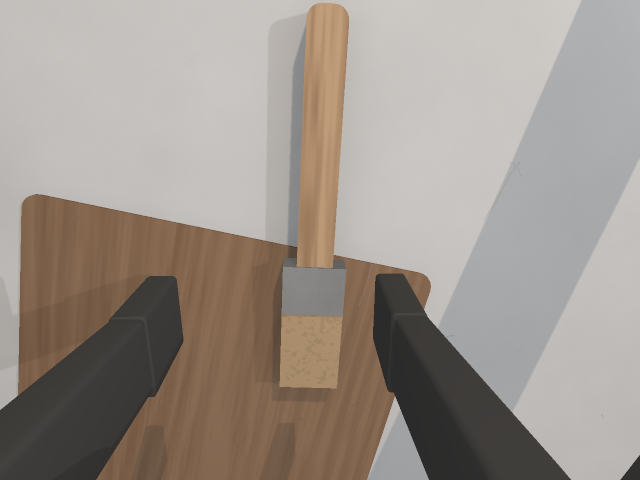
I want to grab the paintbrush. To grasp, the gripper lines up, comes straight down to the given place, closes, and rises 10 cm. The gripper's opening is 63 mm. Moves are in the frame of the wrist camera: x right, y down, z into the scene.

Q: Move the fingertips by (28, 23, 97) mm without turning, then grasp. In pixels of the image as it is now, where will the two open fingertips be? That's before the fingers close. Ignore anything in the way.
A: (288, 322) and (401, 321)

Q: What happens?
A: A finger hits the paintbrush on the way in.
